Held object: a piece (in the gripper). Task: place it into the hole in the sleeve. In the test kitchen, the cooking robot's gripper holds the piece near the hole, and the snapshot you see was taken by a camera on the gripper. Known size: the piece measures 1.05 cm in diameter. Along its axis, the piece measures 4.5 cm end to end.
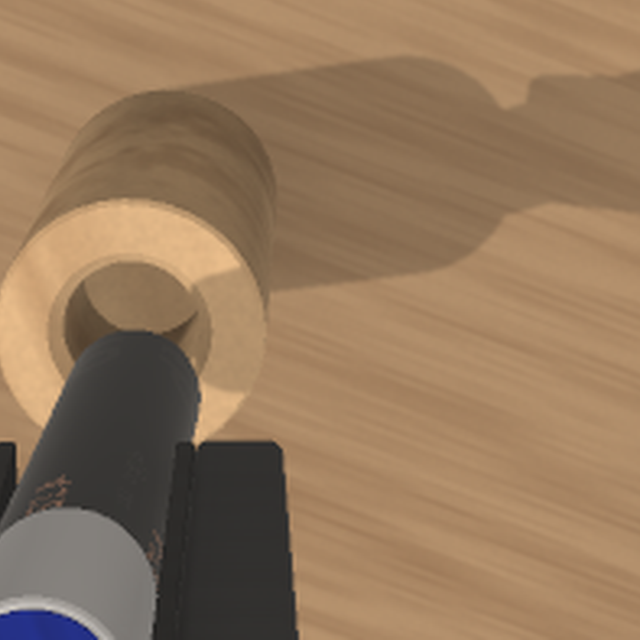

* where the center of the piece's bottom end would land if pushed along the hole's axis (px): (146, 345)
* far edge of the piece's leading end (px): (116, 460)
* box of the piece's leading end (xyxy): [68, 330, 198, 462]
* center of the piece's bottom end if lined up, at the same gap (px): (115, 383)
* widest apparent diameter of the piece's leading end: 132 px
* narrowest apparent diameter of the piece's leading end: 129 px
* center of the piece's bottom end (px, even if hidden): (133, 396)
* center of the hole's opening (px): (129, 333)

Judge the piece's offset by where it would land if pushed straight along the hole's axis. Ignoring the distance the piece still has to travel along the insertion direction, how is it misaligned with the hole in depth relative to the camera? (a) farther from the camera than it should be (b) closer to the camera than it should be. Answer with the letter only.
a

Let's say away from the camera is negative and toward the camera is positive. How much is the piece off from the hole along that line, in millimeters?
-1 mm
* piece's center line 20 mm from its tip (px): (97, 505)

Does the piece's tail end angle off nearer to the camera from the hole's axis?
yes

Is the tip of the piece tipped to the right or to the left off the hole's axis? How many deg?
right, 2°

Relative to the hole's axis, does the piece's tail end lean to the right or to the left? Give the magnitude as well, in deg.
left, 2°
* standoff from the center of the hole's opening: 9 mm
